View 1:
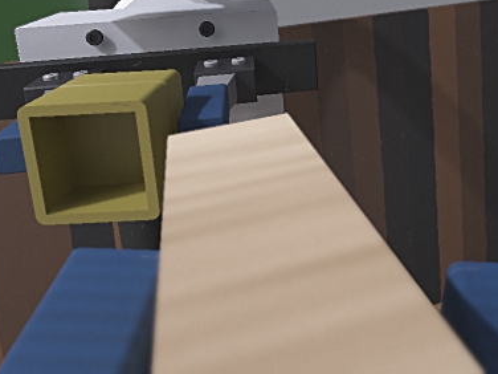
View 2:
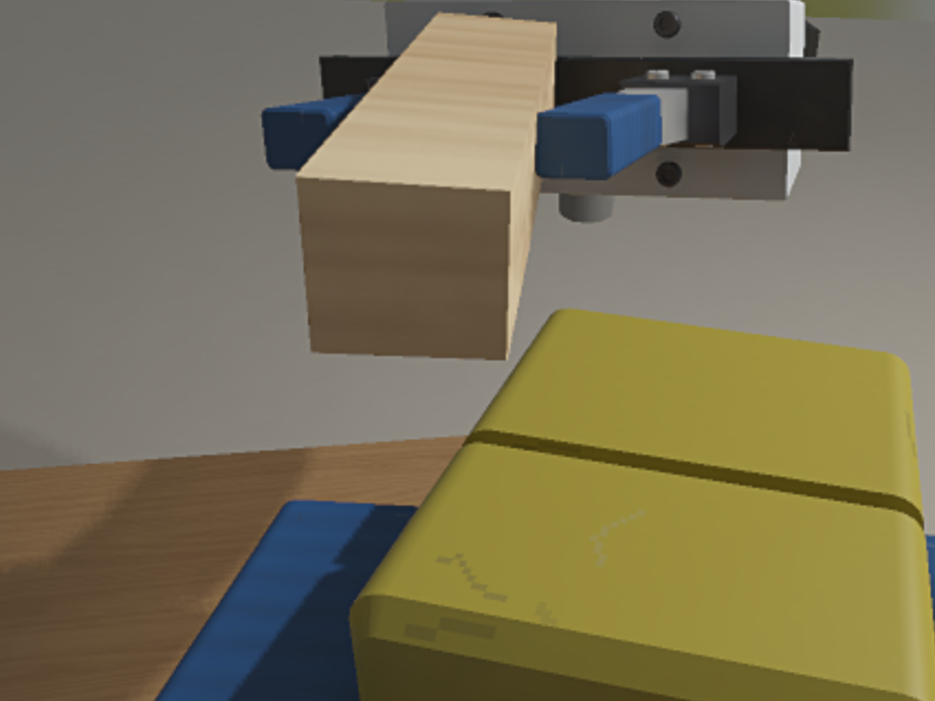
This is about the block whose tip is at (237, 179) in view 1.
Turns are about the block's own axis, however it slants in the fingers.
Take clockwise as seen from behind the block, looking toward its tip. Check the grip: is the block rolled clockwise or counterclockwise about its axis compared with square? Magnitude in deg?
9° counterclockwise
